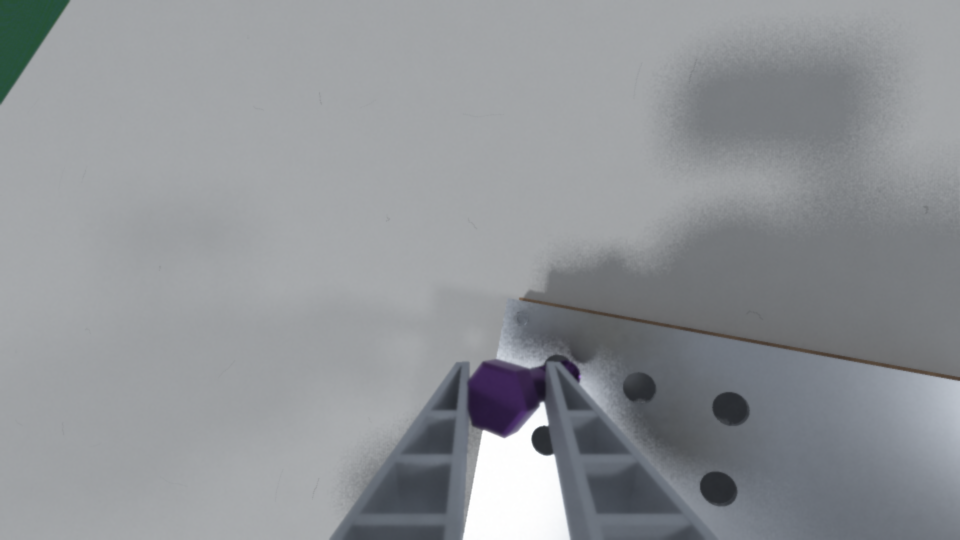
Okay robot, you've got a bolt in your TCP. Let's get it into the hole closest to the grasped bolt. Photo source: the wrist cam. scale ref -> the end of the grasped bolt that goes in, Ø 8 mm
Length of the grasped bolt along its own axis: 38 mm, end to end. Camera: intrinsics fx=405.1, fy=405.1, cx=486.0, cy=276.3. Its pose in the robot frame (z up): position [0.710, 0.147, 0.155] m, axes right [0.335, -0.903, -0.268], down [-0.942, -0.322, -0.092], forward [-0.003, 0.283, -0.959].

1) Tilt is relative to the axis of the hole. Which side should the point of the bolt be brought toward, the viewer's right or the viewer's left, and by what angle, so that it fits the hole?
The viewer's left, 17°
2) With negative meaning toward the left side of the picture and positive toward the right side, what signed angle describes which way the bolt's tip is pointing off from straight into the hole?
+17°
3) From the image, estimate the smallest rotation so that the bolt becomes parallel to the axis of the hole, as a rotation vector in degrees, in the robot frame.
[16, 6, 0]
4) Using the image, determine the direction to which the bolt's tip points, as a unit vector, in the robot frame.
[0.09, -0.27, -0.96]
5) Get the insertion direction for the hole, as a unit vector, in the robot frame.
[0.00, 0.00, -1.00]
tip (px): (566, 375)
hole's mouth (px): (557, 369)
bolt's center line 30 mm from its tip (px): (512, 393)
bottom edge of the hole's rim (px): (558, 384)
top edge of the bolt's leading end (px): (566, 360)
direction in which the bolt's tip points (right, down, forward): [0.53, 0.09, 0.84]
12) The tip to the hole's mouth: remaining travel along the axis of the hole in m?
Hard to tell from nearly end-on: roughly 0.0110 to 0.0240 m. A look from the side would settle it.
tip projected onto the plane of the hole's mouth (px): (570, 369)
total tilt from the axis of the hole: 17°
